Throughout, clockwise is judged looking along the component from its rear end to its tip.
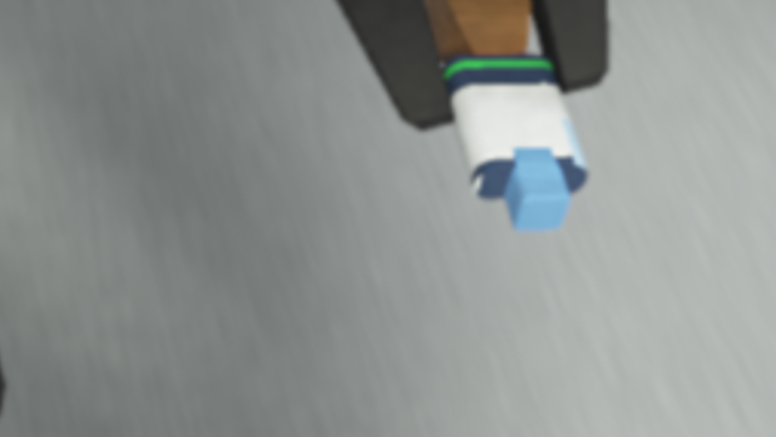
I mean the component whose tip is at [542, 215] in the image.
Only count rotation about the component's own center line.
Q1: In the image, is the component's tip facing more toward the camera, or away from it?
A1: Toward
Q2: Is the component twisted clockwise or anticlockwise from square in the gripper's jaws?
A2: Anticlockwise
